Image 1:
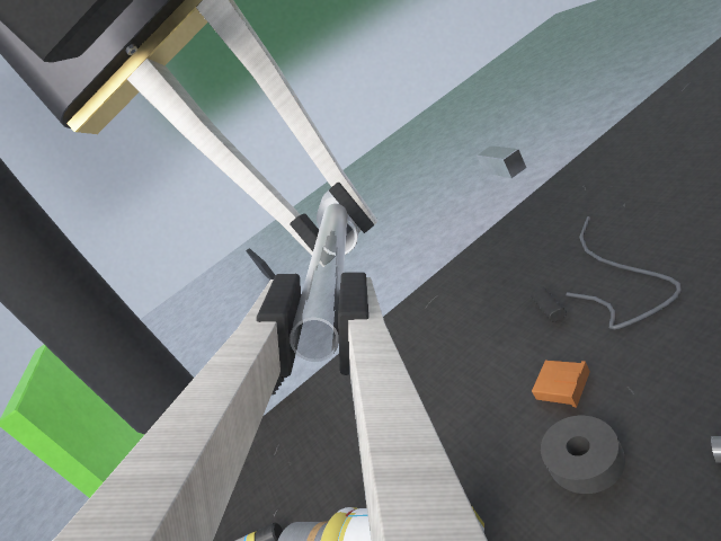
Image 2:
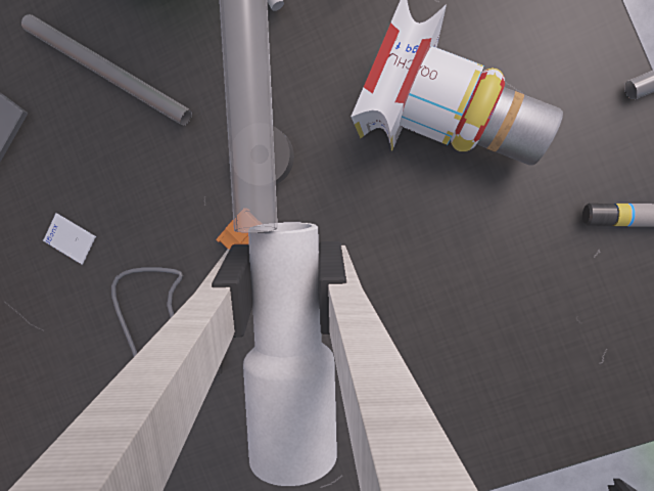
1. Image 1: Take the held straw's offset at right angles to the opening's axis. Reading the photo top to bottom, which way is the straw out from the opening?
Toward the top

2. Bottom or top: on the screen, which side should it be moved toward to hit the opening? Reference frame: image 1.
bottom

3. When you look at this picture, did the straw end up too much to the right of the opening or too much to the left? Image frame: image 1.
left
